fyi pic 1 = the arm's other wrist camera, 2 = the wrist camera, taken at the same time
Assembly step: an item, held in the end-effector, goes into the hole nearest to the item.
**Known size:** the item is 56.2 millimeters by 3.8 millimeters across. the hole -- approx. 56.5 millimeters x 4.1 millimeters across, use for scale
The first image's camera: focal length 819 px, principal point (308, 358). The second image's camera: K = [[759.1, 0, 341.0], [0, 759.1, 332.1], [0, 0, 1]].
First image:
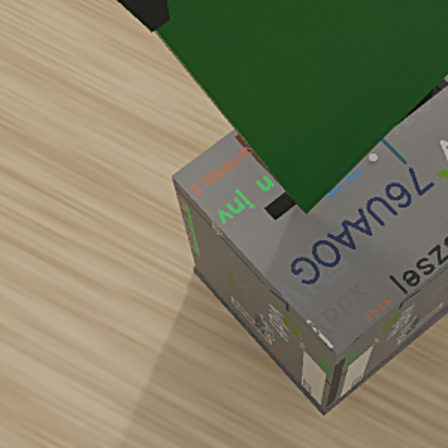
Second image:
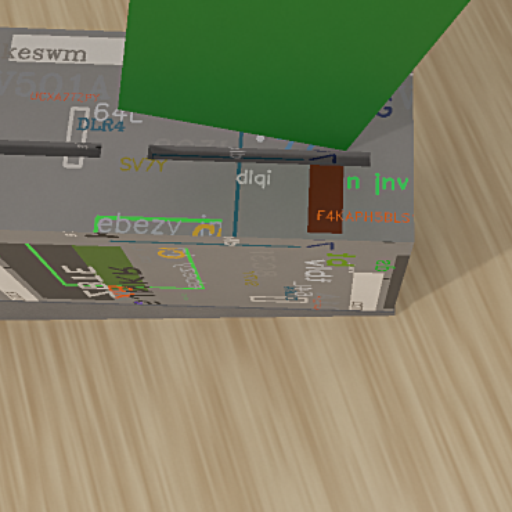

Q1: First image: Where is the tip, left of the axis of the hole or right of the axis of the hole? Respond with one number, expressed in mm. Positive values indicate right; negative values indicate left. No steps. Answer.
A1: 5.8
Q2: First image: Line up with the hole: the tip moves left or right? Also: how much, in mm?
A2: 5.8 mm left
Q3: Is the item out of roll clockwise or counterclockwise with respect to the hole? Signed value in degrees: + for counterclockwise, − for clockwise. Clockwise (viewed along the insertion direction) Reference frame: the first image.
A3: 0
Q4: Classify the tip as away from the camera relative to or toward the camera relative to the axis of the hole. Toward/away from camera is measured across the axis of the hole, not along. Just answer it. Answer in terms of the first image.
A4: away
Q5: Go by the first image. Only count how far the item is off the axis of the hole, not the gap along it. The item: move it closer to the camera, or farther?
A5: Closer
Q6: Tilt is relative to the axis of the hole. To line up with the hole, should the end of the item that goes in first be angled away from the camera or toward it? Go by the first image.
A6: toward
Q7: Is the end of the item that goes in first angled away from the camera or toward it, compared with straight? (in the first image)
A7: away
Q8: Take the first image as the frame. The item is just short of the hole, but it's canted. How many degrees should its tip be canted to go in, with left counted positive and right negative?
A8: +15°
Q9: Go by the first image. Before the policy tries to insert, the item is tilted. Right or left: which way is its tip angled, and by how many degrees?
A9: Right, 15 degrees
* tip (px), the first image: (388, 122)
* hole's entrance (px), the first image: (359, 144)
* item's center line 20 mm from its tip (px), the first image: (373, 81)
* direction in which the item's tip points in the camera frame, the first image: [0.25, 0.15, 0.96]
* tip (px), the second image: (237, 124)
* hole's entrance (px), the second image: (259, 155)
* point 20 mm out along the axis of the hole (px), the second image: (253, 111)
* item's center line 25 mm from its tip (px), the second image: (260, 74)
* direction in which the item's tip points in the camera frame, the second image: [-0.32, 0.17, 0.93]
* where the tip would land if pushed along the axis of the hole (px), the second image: (241, 142)
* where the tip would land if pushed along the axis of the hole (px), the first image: (384, 142)
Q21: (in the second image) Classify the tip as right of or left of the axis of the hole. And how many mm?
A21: 4.1 mm left
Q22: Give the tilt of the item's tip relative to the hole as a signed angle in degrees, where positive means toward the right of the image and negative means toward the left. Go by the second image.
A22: -16°
